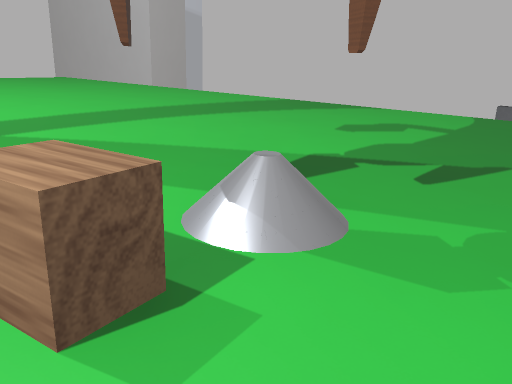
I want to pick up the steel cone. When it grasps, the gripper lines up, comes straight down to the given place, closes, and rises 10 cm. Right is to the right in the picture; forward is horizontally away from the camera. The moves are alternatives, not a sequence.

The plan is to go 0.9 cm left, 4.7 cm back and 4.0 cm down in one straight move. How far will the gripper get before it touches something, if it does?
About 5.0 cm

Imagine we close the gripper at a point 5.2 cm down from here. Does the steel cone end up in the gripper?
No

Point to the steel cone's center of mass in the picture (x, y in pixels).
(265, 199)
